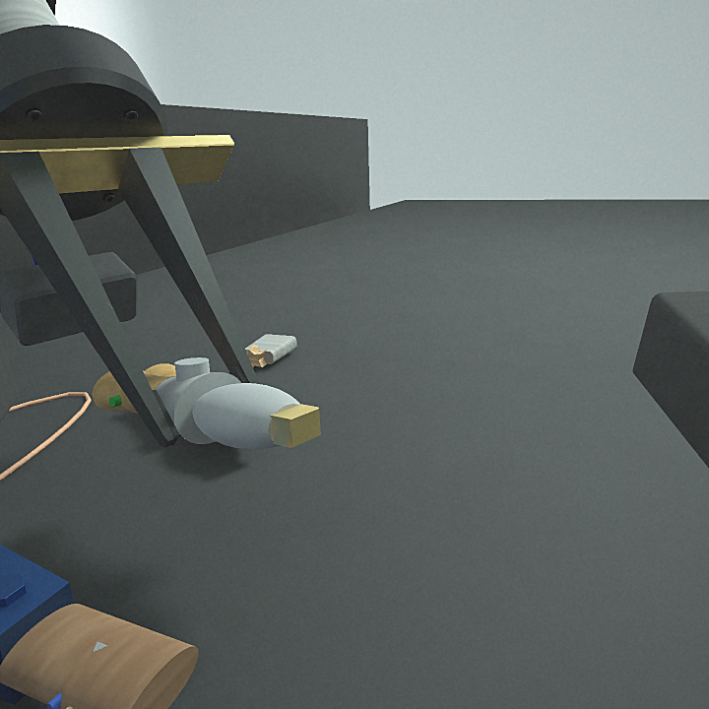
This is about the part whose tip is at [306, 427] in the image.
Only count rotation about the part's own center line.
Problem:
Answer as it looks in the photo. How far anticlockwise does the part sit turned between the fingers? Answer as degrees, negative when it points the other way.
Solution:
-4.1
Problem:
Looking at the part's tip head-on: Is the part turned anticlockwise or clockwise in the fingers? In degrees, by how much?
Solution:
4.1 deg clockwise
